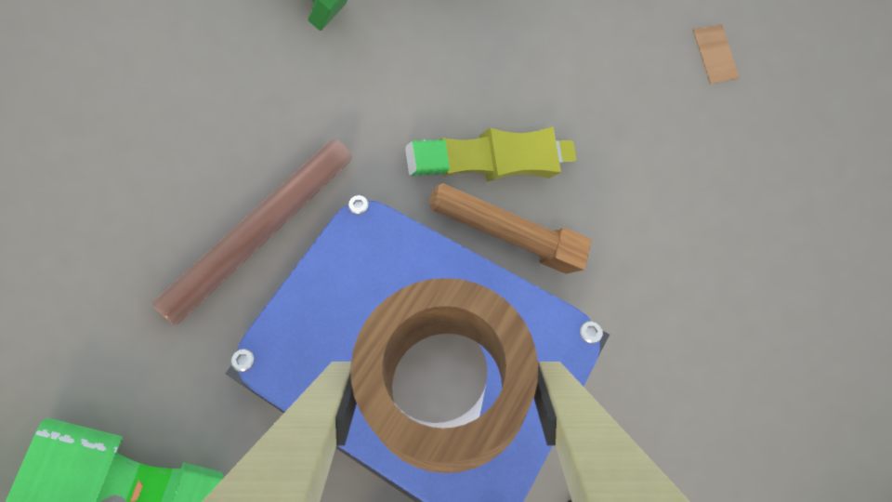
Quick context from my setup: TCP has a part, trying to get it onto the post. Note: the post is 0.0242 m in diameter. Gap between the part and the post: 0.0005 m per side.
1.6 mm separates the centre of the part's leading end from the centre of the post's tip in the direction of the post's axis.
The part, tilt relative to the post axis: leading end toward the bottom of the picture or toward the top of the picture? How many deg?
0 degrees
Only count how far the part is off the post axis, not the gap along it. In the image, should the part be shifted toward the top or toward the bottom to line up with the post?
Toward the top
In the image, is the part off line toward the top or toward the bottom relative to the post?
Toward the bottom
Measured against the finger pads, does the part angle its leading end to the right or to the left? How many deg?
Right, 2 degrees
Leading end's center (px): (446, 386)
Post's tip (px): (435, 370)
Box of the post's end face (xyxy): [384, 321, 487, 422]
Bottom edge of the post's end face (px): (435, 422)
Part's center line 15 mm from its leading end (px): (444, 369)
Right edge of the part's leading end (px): (529, 385)
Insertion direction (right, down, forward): [0.01, 0.41, 0.91]
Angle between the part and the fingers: 39 degrees
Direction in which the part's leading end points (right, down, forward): [0.03, 0.42, 0.91]
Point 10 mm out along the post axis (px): (434, 359)
